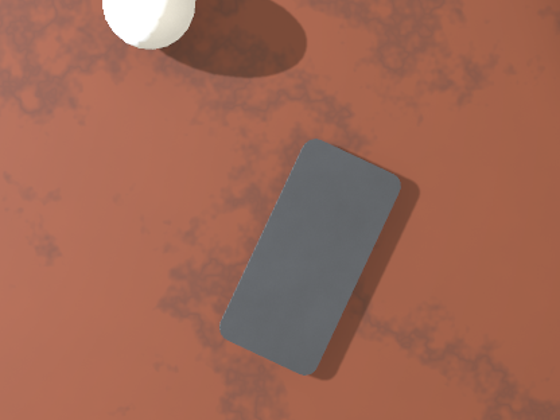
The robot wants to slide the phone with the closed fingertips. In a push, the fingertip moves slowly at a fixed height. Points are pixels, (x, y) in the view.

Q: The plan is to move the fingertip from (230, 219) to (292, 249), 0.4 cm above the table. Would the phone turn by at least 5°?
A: No
